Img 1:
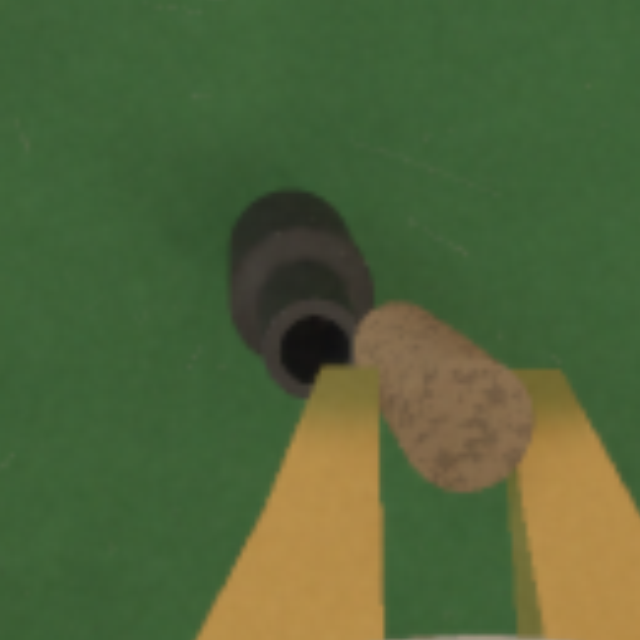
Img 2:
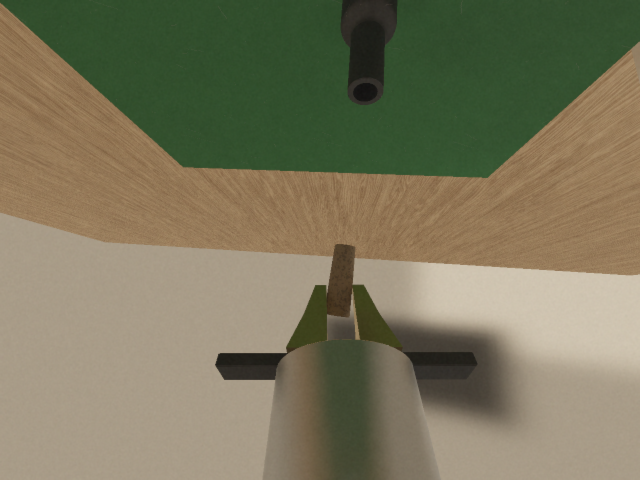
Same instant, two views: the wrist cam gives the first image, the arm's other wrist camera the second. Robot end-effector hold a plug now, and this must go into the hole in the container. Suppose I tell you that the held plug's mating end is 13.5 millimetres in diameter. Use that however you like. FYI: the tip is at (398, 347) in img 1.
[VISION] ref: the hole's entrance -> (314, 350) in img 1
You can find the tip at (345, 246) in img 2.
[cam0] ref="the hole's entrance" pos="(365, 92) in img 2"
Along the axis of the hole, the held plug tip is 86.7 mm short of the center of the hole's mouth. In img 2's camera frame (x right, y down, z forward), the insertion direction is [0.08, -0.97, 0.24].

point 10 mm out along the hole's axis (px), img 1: (318, 363)
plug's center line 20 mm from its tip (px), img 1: (429, 381)
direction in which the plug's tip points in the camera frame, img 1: [-0.14, -0.06, 0.99]
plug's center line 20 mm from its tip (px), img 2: (341, 280)
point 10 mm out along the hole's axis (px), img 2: (364, 107)
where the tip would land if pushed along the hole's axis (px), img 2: (352, 118)
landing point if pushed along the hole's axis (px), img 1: (343, 237)
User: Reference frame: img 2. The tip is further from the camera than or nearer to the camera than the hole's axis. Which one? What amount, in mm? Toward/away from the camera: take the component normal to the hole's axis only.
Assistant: 22.5 mm further
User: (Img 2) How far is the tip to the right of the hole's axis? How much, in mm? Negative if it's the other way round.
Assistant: -7.0
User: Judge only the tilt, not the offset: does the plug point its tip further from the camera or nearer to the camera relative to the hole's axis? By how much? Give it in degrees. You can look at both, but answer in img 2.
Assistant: 2 deg nearer
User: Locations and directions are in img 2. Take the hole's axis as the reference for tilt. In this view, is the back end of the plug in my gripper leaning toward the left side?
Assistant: Yes
